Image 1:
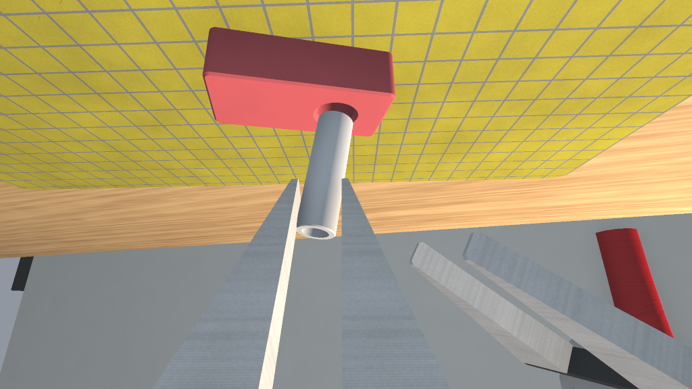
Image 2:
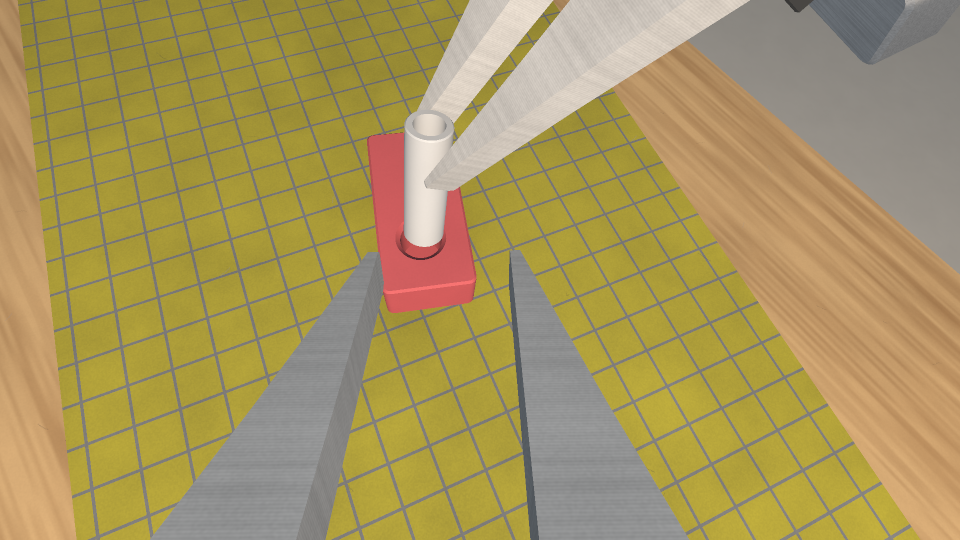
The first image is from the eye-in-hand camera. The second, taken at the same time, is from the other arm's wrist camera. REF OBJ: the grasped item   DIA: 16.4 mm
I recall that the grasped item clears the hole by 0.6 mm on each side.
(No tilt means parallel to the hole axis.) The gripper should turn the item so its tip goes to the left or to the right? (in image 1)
So the tip goes to the left.

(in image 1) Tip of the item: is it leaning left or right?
Right.

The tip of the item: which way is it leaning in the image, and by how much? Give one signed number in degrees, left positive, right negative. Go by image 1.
-8.7°

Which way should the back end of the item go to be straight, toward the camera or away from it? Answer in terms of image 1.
Away from the camera, by 6.7°.

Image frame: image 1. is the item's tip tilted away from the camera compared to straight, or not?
yes

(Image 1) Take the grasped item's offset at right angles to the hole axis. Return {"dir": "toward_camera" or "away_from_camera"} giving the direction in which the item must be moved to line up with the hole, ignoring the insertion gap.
{"dir": "away_from_camera"}
